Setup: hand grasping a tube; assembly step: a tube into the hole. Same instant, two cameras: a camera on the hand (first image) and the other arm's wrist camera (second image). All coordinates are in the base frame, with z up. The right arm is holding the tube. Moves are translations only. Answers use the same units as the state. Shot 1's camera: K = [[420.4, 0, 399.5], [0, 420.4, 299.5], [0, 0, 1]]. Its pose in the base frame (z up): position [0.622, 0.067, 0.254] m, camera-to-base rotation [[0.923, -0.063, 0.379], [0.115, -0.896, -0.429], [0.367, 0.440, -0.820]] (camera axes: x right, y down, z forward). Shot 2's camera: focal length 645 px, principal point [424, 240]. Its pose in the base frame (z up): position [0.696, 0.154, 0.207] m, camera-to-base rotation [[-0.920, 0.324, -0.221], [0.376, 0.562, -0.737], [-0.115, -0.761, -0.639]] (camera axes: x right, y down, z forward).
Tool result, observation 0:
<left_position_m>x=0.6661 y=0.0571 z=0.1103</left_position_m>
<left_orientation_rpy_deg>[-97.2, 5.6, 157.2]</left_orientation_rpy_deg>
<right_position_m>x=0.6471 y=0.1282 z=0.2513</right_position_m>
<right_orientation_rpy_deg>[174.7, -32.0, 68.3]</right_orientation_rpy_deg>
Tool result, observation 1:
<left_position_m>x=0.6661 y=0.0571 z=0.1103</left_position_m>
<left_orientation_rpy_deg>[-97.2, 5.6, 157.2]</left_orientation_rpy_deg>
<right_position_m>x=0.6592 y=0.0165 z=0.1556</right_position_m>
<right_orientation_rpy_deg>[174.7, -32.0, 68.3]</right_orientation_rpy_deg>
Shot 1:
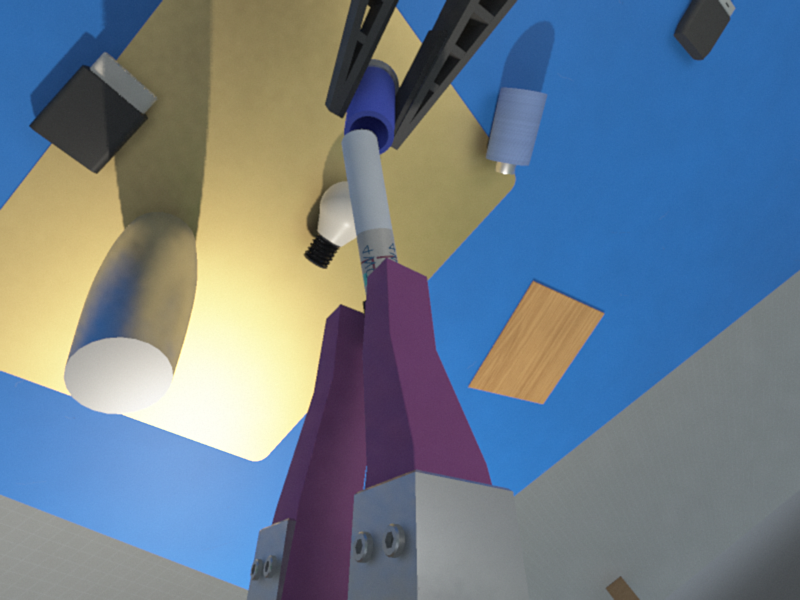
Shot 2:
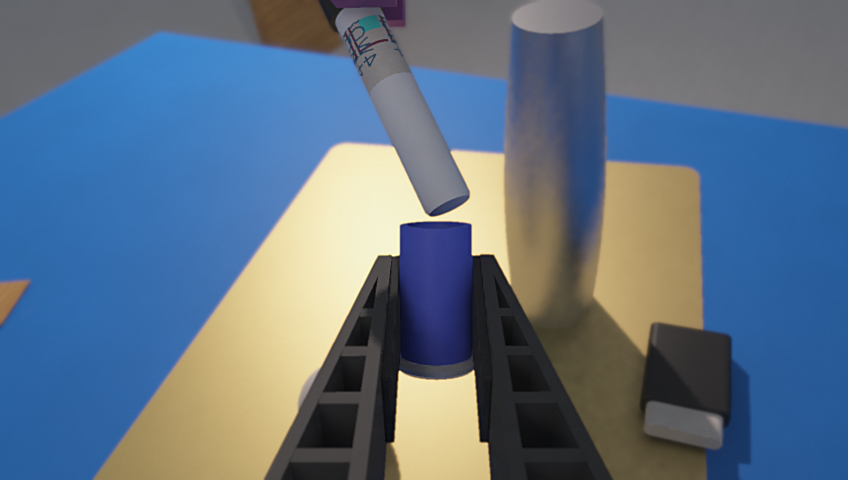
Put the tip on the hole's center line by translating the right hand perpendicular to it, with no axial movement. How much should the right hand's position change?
x=0.0028 y=-0.0005 z=0.0007

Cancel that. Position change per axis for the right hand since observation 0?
x=0.0121 y=-0.1117 z=-0.0957
